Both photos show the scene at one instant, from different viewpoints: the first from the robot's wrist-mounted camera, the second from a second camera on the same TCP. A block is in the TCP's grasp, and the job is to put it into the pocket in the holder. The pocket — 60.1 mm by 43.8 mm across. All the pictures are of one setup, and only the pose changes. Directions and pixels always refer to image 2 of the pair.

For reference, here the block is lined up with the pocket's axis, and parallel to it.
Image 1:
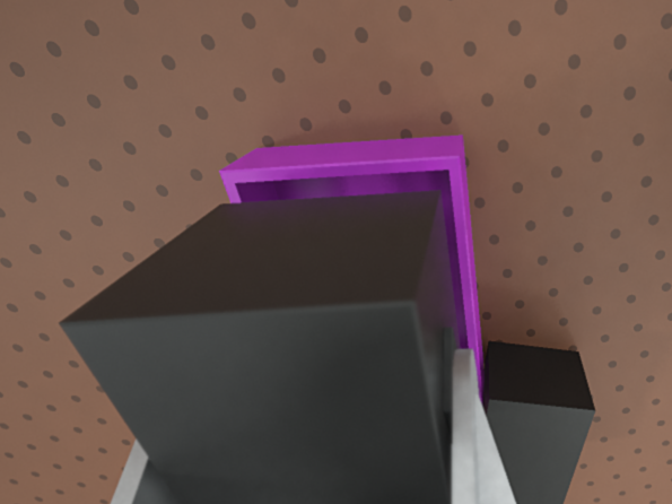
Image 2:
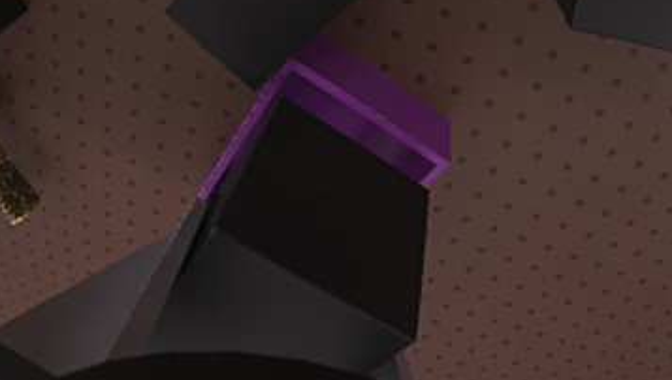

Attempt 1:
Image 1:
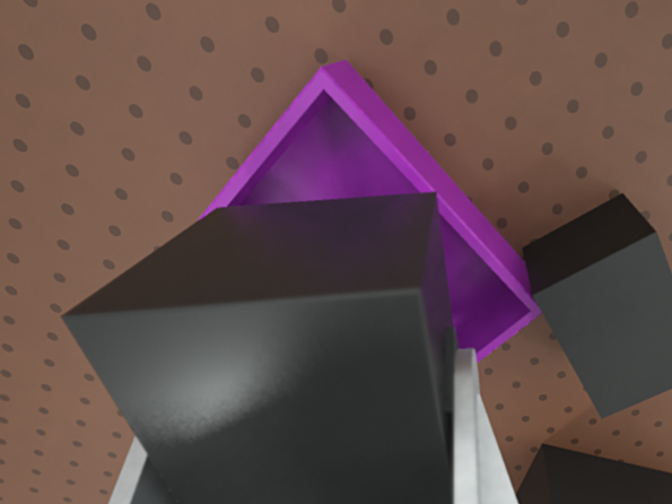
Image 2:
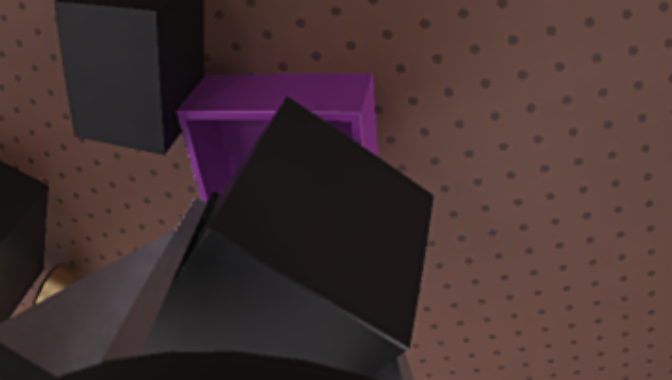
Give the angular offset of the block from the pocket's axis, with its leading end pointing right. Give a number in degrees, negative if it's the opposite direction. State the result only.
1

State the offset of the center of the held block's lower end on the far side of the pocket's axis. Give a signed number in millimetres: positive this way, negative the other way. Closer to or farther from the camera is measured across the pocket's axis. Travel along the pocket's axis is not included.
-8

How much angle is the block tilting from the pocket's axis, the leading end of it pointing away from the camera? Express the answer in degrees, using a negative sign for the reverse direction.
-1

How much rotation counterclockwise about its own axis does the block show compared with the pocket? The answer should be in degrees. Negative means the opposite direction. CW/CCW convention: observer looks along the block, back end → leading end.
-38

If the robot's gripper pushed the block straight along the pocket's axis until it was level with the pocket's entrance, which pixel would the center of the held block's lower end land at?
(307, 199)

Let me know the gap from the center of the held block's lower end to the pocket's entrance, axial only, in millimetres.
7 mm

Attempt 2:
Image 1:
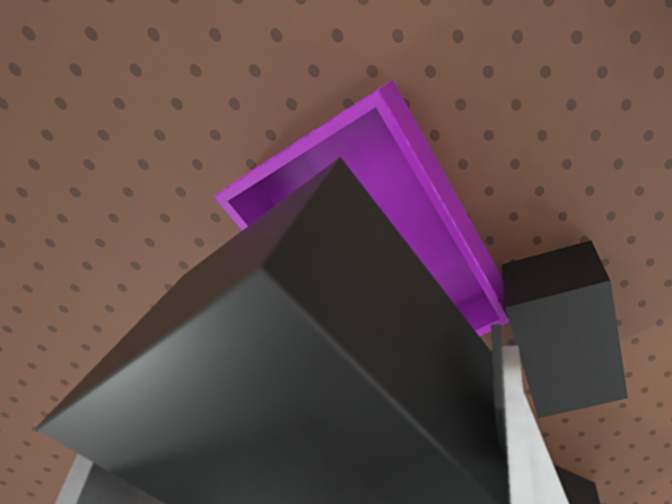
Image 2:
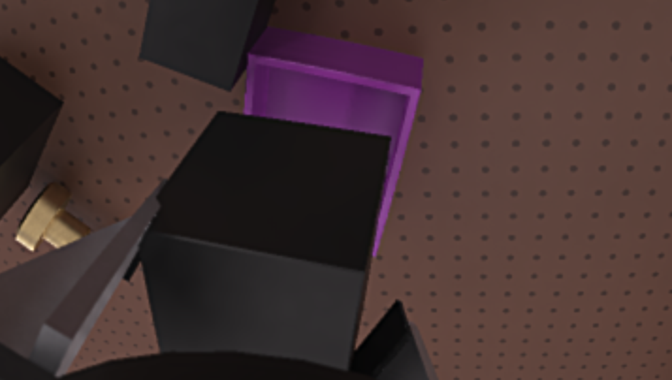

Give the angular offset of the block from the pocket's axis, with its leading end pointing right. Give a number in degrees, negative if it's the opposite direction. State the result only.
1

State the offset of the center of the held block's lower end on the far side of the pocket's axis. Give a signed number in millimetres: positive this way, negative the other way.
-3

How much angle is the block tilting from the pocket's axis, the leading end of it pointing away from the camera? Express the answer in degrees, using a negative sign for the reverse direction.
2

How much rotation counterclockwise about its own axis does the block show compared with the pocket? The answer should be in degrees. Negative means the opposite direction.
4

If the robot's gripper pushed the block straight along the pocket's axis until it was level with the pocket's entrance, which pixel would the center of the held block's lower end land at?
(319, 157)

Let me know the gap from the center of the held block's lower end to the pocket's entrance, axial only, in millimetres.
28 mm
